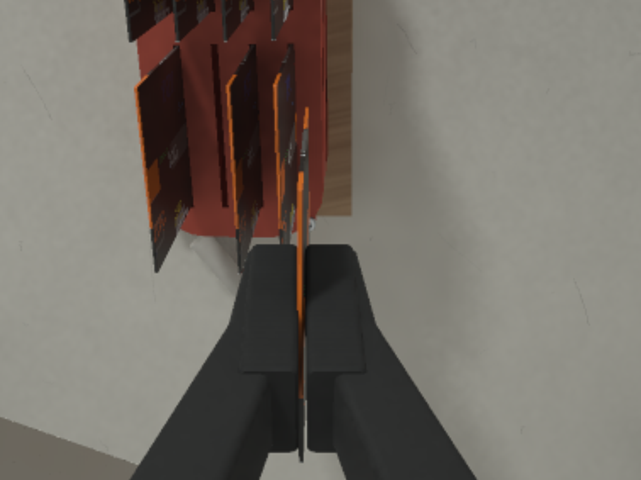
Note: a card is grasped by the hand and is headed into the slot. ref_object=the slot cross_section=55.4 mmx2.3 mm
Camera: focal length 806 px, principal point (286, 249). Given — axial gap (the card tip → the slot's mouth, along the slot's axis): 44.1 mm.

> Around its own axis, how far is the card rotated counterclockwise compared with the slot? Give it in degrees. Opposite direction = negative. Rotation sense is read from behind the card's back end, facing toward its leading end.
-0.9
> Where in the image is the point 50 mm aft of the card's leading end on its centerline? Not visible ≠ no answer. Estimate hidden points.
(304, 265)
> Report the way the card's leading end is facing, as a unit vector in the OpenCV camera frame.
[0.04, -0.33, 0.94]
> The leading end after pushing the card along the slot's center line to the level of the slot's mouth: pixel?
(315, 153)
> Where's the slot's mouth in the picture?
(220, 129)
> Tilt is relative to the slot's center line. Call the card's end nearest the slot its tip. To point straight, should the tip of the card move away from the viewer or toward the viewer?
toward
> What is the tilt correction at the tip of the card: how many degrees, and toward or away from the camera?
6.6° toward the camera
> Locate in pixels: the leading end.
(307, 204)
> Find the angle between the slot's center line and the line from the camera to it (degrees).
19.3°
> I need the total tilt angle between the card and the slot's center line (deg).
6.7°
